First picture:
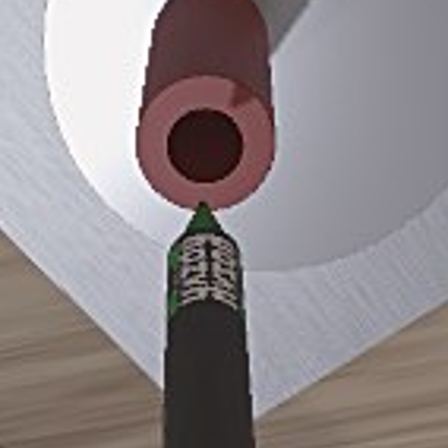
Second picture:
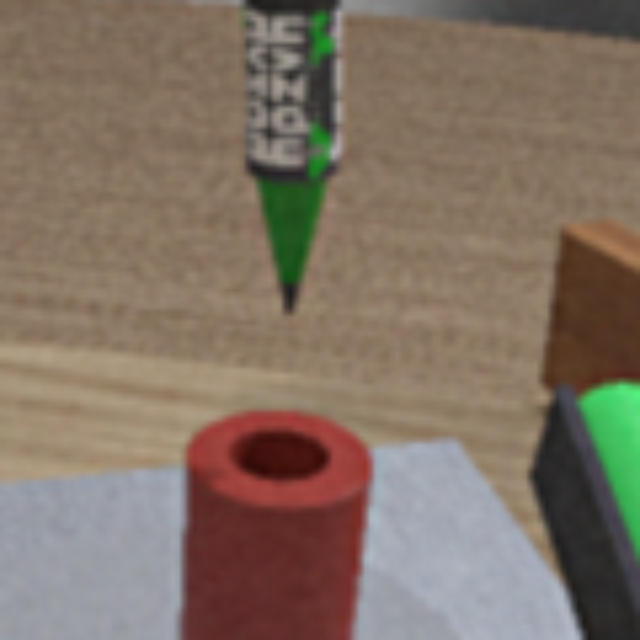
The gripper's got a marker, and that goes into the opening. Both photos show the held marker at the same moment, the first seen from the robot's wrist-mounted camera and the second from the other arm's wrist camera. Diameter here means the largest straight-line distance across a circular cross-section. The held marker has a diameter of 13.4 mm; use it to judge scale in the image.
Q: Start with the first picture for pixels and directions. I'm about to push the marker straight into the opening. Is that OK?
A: Yes. It's lined up and straight, so push it straight in.
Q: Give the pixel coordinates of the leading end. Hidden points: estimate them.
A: [203, 203]
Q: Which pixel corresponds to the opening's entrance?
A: [205, 146]
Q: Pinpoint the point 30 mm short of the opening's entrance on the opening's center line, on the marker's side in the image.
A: [202, 213]
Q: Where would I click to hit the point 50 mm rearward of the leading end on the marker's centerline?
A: [206, 345]
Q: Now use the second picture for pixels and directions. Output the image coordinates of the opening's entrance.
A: [279, 454]
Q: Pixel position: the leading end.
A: [289, 312]
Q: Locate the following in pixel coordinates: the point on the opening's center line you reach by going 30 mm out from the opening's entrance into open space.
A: [289, 280]
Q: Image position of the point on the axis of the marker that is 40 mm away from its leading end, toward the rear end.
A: [291, 52]
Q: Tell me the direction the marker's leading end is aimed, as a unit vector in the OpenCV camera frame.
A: [0.07, 0.88, 0.48]
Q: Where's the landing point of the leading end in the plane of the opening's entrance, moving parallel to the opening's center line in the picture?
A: [281, 452]
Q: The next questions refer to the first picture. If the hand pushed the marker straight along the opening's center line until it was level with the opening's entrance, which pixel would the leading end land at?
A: [205, 149]
